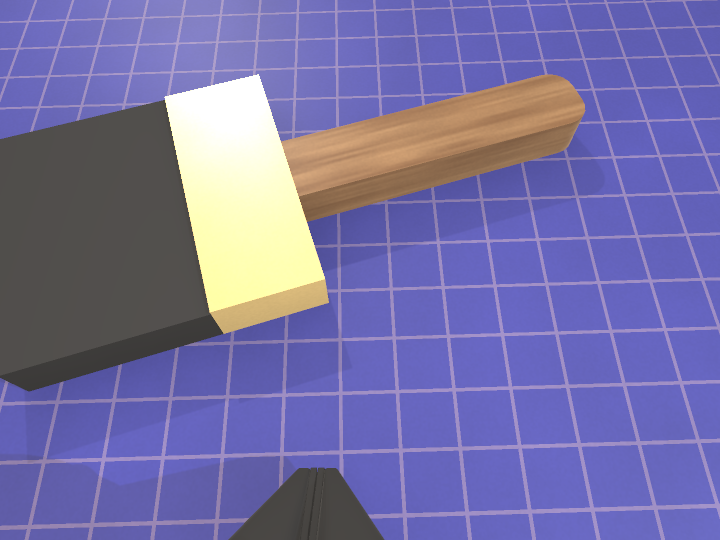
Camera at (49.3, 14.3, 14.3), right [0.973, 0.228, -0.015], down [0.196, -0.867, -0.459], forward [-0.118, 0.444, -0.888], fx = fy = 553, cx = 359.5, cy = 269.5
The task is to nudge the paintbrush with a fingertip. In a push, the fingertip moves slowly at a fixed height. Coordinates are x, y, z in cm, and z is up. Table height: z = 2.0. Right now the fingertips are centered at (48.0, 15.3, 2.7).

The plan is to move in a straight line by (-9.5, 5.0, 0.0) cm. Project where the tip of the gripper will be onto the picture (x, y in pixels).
(14, 193)

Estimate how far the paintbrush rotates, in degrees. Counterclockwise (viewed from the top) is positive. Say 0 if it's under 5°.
-35
